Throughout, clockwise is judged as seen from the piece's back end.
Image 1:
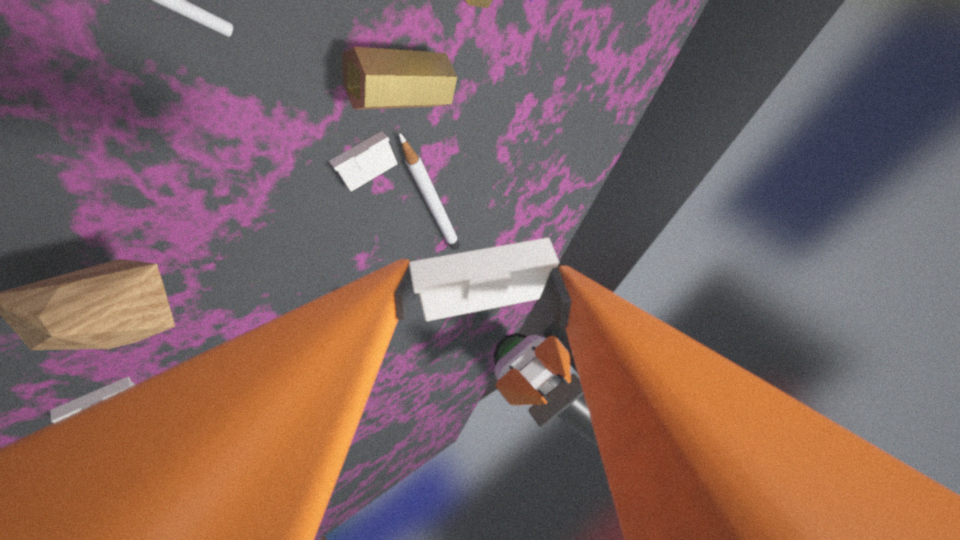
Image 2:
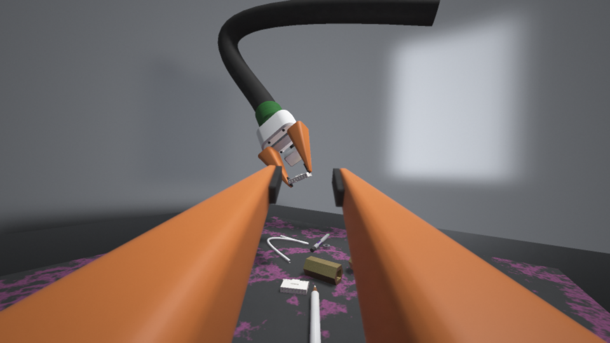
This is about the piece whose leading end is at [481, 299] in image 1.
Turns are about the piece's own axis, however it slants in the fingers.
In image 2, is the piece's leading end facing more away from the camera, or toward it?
Toward
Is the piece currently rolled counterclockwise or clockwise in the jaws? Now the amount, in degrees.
16° counterclockwise
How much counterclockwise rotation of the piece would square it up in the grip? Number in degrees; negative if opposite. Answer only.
-16
